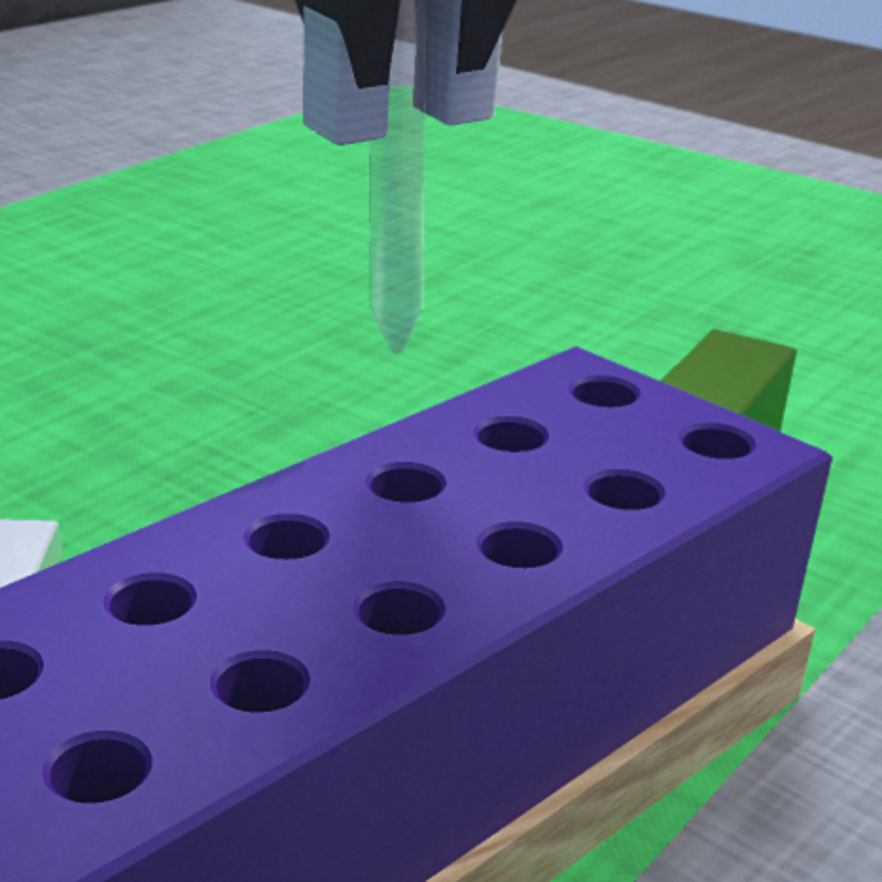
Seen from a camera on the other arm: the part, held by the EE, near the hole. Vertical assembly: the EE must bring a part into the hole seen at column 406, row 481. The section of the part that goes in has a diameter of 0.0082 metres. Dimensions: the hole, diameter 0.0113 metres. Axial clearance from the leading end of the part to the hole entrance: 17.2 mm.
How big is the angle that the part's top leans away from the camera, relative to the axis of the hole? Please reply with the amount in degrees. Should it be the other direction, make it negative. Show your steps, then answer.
If it were straight, the part would be seen about 65° from end-on
It's seen about 63° from end-on
Its top leans 65 - 63 = 2° toward the camera, so its tip points away from the camera
Answer: -2
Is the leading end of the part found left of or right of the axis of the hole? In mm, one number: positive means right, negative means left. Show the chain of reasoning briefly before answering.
Tip at [396, 350], hole at [406, 481]
Gap along the axis ≈ 17.2 mm
Pushed straight in, it lands at [394, 446]
Its miss has a component of 12.9 px left
Scale that way ≈ 6.15 px/mm
Offset = 12.9 / 6.15 = 2.1 mm
Answer: -2.1
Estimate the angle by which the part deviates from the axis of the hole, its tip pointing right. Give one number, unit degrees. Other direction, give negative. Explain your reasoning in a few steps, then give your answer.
Tip at [396, 350]
30 mm back along its center line: [396, 163]
If it were straight, that would be at [400, 161]
The difference has a component of 4.0 px left
At about 6.85 px/mm, that's 4.0 / 6.85 = 0.6 mm
Its top leans asin(0.6 / 30) = 1° that way, so its tip points right
Answer: +1
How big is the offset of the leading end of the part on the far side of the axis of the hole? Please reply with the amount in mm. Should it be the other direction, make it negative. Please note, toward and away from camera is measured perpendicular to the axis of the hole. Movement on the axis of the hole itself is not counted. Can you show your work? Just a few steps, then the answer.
Tip at [396, 350], hole at [406, 481]
Gap along the axis ≈ 17.2 mm
Pushed straight in, it lands at [394, 446]
Its miss has a component of 35.2 px away from the camera
Scale that way ≈ 3.03 px/mm
Offset = 35.2 / 3.03 = 11.6 mm
Answer: +11.6
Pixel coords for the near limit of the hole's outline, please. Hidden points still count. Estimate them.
[405, 499]
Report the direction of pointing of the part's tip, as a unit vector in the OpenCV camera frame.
[0.01, 0.80, 0.60]
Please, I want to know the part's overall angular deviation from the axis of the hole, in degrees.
2°
